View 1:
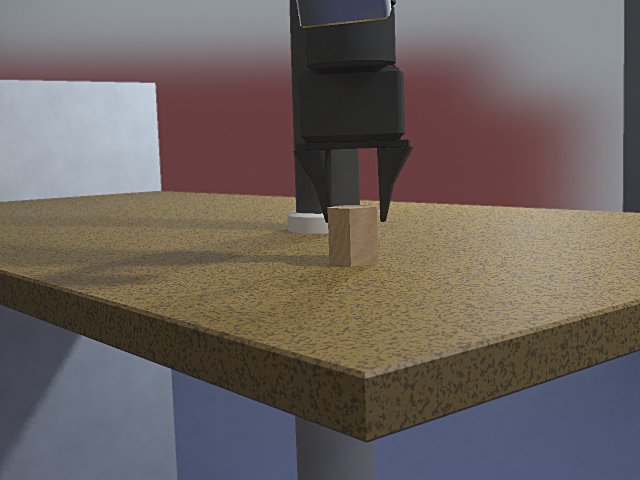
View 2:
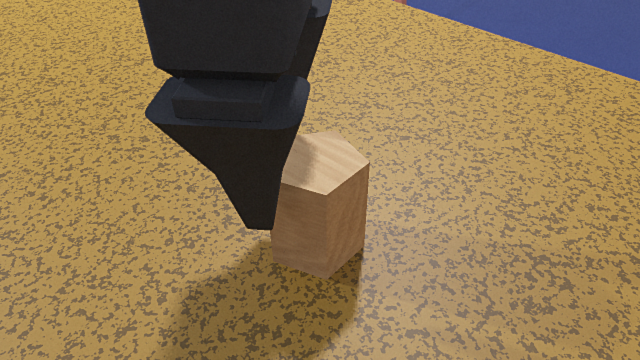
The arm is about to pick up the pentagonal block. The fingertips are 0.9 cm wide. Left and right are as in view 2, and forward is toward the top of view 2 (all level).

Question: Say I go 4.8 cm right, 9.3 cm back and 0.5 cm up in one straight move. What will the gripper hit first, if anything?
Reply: The pentagonal block
